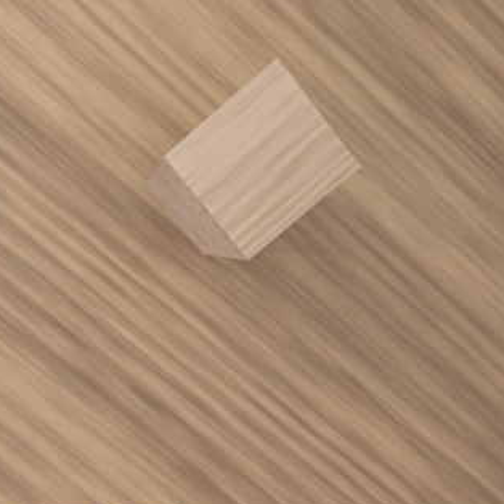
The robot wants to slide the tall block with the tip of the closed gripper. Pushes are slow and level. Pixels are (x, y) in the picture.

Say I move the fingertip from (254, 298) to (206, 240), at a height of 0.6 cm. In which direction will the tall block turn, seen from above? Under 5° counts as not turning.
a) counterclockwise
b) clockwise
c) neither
b
